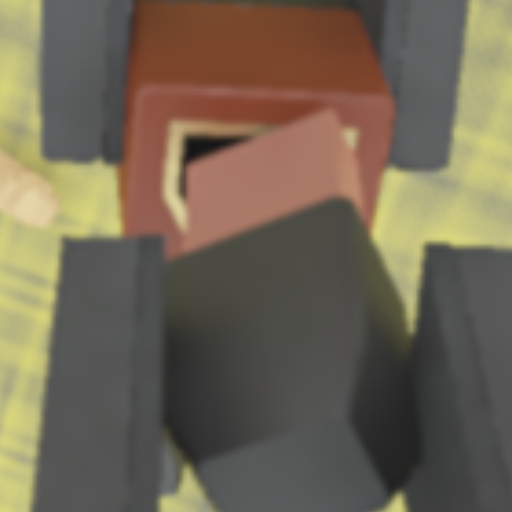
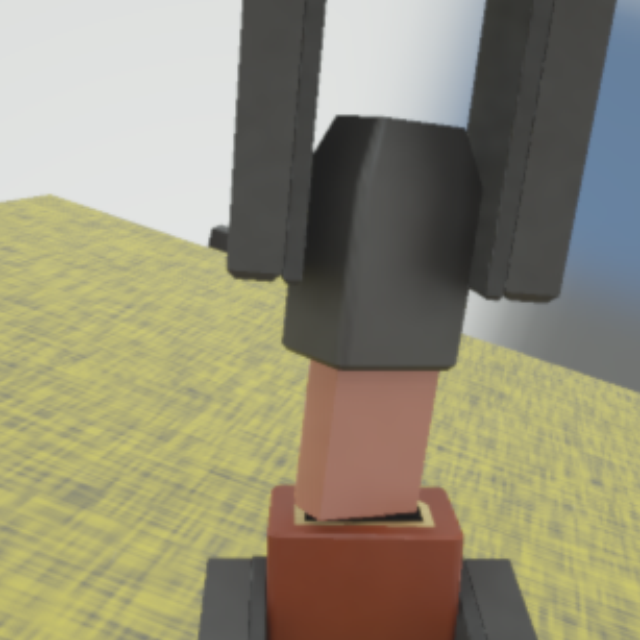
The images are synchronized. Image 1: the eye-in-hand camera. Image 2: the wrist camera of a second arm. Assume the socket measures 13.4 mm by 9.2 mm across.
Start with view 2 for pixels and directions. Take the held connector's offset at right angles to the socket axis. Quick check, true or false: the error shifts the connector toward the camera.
True
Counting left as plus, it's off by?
1.7 mm
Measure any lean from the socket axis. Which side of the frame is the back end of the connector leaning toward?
Right
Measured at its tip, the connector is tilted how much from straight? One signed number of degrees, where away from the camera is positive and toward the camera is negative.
-1.8°
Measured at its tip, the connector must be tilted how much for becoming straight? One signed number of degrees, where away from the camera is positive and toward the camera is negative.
+1.8°
